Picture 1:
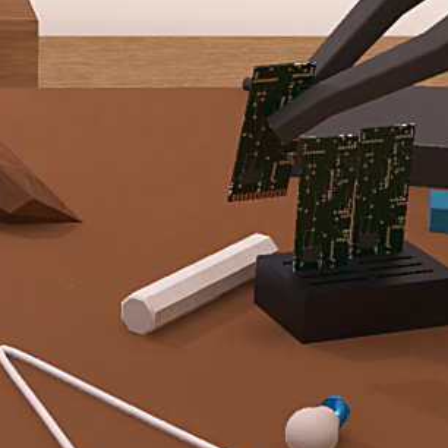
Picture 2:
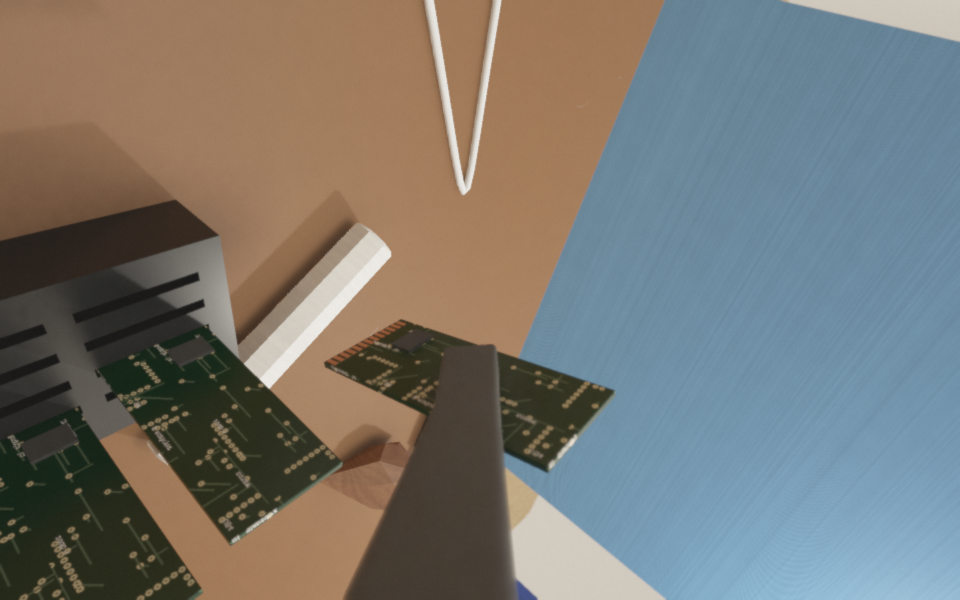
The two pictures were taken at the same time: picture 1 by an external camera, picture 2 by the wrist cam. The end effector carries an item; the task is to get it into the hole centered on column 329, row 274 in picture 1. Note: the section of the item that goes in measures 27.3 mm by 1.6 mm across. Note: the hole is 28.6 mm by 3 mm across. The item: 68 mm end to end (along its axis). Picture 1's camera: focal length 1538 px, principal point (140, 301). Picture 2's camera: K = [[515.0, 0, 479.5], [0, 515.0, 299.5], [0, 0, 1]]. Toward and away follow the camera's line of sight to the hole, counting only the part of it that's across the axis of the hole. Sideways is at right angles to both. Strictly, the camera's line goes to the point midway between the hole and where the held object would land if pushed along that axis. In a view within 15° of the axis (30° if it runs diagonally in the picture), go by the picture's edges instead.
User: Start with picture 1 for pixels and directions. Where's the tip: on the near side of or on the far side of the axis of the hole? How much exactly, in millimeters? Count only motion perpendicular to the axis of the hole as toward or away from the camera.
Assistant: near side, 17 mm

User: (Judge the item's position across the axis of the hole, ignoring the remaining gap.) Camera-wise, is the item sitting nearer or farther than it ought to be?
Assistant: nearer

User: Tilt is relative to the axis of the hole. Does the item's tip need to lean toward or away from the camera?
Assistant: It needs to lean toward the camera.

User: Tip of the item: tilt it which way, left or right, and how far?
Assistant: 7° to the right

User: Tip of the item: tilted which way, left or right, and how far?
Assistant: 7° to the left
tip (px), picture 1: (256, 198)
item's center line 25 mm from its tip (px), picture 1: (266, 150)
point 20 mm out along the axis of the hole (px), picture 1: (332, 232)
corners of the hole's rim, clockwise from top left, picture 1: (299, 276), (355, 270), (358, 272), (302, 278)
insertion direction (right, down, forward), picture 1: [-0.03, 0.93, 0.38]
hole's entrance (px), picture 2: (149, 323)
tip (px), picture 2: (364, 341)
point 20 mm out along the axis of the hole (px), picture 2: (187, 365)
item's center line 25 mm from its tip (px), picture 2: (429, 367)
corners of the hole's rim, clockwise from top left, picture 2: (83, 343), (203, 298), (205, 306), (87, 352)
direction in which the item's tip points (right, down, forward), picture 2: [-0.78, -0.21, 0.60]
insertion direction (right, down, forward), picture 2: [-0.75, -0.49, 0.44]
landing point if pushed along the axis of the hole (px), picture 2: (282, 274)
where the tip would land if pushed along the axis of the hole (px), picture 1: (251, 282)
